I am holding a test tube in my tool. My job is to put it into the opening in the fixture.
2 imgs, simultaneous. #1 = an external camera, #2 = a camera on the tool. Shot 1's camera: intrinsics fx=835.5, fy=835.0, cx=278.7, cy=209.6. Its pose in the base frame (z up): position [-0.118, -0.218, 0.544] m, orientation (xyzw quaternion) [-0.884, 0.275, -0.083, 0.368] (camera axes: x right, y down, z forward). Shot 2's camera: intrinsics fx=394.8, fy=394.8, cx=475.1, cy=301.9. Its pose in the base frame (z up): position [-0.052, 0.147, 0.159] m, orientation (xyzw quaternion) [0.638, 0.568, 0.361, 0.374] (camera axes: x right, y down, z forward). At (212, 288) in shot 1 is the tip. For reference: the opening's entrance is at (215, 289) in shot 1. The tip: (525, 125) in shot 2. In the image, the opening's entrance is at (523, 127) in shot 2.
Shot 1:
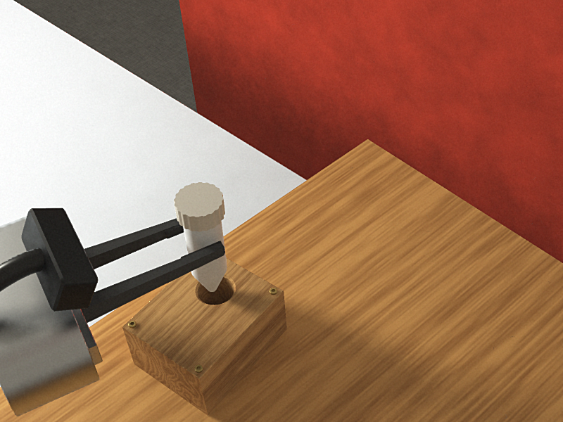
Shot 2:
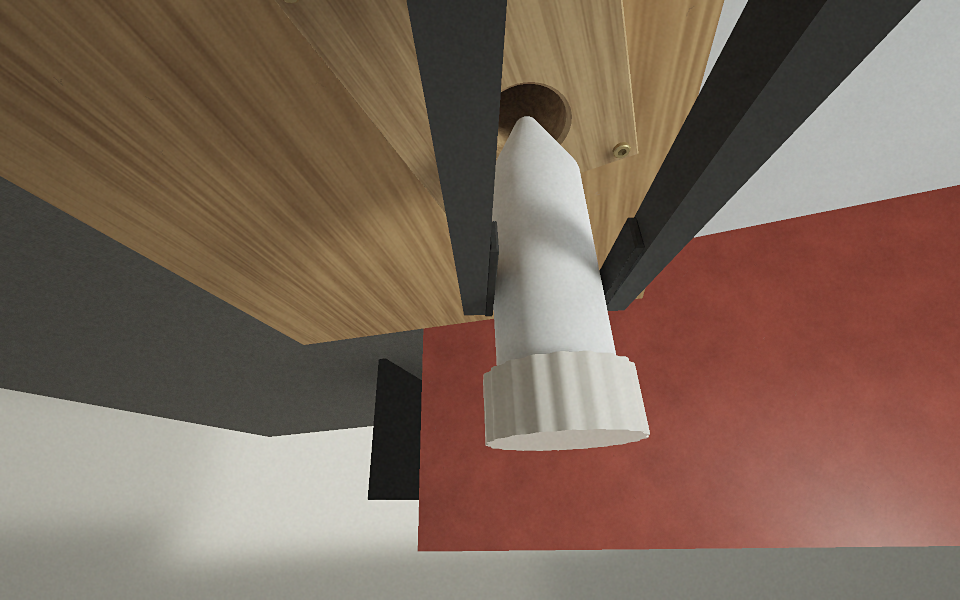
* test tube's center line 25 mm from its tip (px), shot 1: (208, 267)
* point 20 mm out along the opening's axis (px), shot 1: (212, 272)
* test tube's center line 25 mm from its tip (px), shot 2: (533, 185)
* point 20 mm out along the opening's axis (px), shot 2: (529, 172)
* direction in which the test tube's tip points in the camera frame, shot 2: [-0.03, -0.89, 0.45]
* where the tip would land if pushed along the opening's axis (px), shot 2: (524, 120)
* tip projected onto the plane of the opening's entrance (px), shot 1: (212, 290)
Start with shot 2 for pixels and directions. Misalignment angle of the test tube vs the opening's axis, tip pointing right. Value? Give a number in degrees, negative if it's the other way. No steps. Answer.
1
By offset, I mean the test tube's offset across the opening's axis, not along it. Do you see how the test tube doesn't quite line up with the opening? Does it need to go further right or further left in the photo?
It needs to go further left.
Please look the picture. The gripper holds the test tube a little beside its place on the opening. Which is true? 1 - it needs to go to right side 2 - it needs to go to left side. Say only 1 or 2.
2
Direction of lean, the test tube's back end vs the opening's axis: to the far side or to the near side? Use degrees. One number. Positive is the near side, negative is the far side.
-1
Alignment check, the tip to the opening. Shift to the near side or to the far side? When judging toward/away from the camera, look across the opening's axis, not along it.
far side
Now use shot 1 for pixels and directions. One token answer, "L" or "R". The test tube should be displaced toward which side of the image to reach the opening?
R
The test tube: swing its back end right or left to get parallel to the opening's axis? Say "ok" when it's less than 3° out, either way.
ok
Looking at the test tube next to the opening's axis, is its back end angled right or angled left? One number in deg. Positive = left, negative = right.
-1
